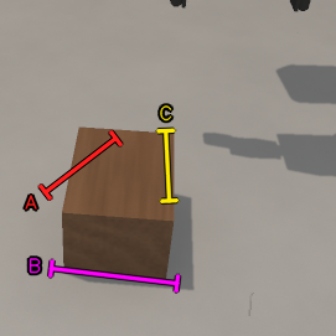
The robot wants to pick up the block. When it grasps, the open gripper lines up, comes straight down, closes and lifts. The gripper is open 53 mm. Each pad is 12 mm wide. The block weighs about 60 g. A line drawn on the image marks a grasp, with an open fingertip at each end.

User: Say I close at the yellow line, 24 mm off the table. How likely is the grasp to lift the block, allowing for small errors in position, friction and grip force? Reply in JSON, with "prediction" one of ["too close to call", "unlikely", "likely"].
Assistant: {"prediction": "unlikely"}
